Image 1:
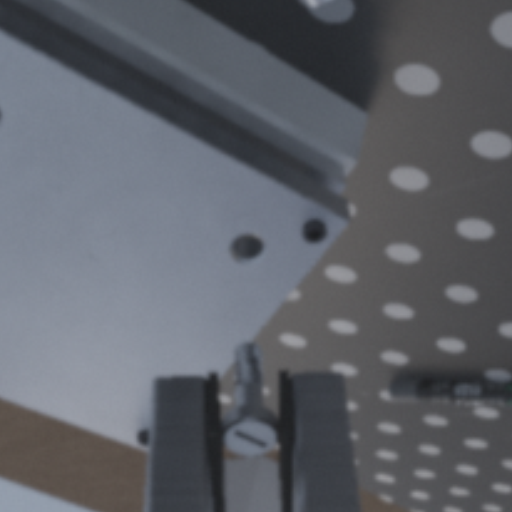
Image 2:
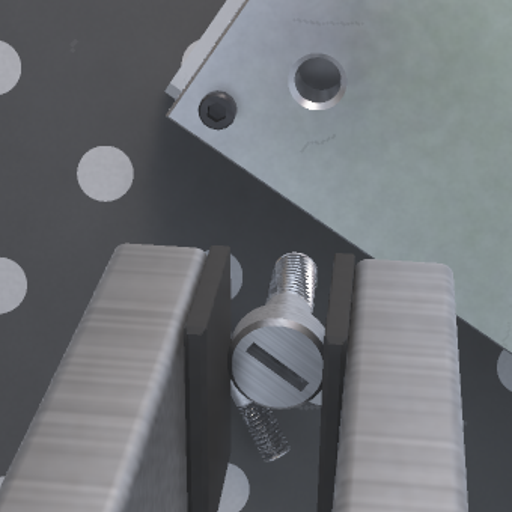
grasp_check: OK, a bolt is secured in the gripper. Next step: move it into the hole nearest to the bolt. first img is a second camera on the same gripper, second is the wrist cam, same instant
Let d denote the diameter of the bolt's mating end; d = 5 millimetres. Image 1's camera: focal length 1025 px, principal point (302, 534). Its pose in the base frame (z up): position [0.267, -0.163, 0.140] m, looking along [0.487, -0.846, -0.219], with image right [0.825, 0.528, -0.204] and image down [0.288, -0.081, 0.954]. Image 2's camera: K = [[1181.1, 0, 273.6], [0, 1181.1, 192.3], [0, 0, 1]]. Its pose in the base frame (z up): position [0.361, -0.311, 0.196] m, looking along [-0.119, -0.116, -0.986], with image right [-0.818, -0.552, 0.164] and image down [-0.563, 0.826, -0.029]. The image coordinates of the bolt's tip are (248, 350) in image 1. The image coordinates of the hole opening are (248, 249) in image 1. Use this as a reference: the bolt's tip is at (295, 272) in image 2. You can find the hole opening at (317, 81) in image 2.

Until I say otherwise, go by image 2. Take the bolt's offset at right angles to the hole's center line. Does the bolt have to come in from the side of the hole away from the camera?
Yes
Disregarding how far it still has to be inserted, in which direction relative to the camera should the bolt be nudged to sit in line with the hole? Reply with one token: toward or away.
toward
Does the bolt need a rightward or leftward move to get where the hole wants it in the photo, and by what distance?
Leftward, 3 mm
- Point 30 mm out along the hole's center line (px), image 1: (253, 350)
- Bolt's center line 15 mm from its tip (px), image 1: (249, 412)
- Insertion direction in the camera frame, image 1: [-0.06, -0.81, 0.58]
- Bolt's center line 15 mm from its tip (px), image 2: (283, 337)
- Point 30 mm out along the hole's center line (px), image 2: (298, 152)
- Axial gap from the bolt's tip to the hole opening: 40 mm
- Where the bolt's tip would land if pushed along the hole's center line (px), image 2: (321, 152)
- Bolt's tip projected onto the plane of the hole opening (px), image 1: (242, 208)
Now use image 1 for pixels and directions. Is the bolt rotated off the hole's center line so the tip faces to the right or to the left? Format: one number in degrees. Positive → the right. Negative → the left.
+1
